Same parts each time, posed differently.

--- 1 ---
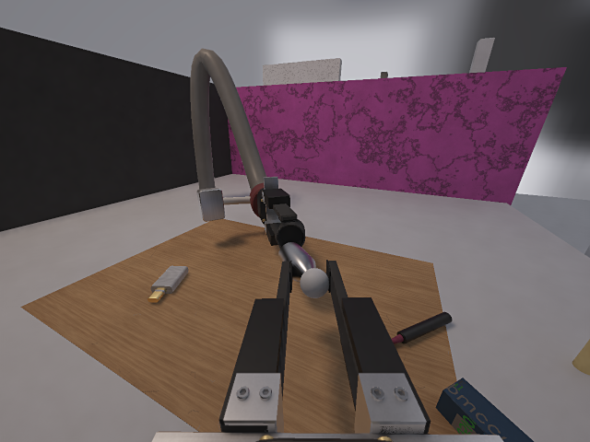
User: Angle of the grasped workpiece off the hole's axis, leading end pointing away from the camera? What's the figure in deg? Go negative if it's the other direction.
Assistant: +4
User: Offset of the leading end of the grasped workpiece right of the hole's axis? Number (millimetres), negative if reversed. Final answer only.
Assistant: +1.0
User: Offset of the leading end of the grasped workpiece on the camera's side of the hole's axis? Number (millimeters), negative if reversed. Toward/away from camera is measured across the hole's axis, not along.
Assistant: -6.3

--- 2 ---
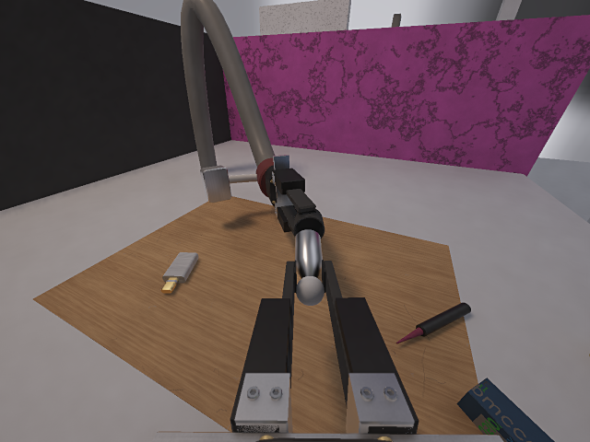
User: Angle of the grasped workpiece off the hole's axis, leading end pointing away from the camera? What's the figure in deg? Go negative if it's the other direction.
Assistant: -13
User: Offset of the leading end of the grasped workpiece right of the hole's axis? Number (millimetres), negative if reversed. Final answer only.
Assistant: -2.2
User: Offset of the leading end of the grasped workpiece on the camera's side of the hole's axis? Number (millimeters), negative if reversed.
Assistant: -1.0

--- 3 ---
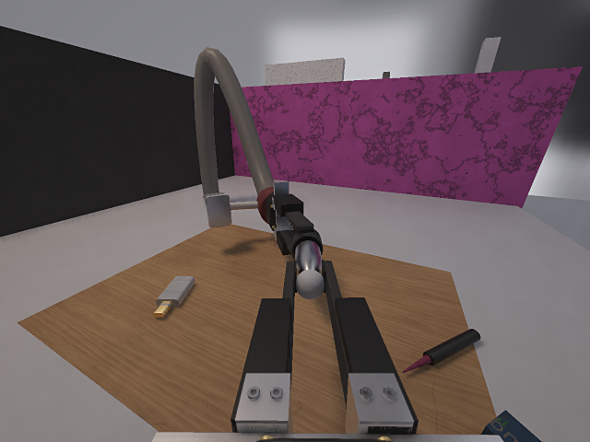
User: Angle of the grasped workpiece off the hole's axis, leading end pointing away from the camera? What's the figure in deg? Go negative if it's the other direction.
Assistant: 0
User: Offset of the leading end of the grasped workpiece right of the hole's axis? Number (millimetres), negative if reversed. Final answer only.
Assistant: 0.0
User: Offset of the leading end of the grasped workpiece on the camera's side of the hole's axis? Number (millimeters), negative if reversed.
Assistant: 0.0

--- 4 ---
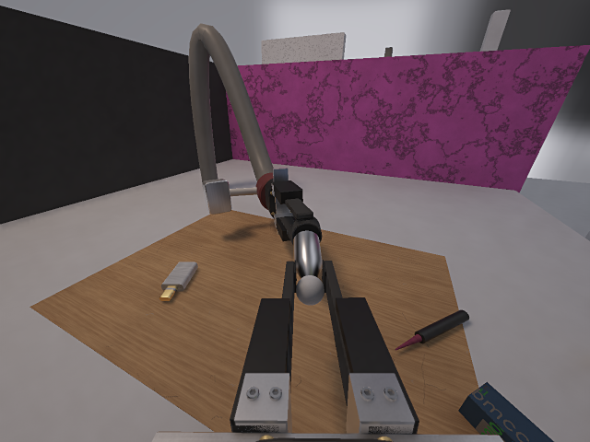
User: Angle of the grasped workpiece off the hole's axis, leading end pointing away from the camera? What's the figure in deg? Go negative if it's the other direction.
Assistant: -15
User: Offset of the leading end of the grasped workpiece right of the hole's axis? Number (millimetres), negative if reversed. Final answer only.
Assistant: -0.9
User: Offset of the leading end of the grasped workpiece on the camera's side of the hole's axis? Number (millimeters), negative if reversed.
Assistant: +4.7

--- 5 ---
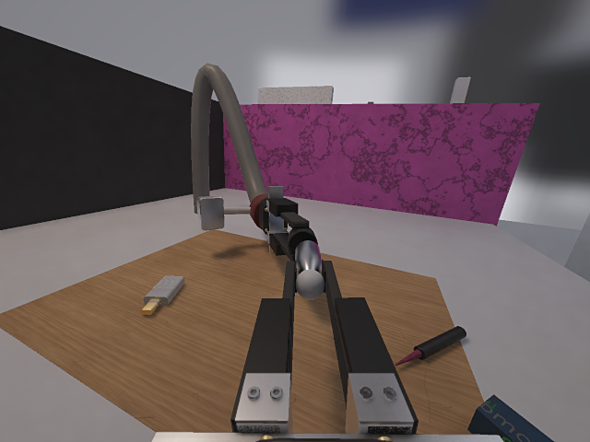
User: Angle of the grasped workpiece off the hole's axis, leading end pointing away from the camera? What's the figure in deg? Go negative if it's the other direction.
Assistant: -4
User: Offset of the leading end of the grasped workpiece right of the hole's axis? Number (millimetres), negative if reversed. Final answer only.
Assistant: +3.5
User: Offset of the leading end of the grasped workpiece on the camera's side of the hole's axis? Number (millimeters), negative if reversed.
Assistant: -3.5
